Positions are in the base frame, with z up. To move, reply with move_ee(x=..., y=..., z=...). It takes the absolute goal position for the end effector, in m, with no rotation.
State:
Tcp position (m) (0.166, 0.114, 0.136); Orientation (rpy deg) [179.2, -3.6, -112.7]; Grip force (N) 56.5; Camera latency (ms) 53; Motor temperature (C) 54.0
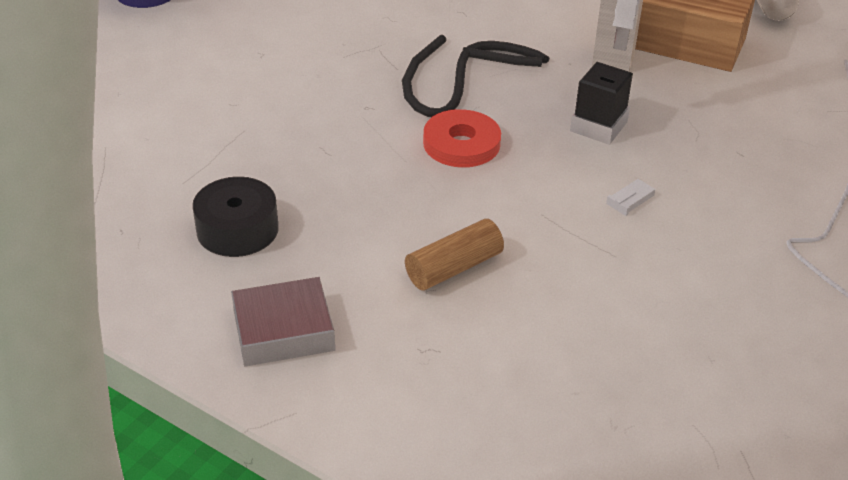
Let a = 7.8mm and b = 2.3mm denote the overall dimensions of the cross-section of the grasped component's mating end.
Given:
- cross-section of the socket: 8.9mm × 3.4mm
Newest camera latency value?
53 ms
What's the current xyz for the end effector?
(0.166, 0.114, 0.136)
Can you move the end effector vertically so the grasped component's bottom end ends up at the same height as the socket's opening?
move_ee(x=0.166, y=0.114, z=0.117)
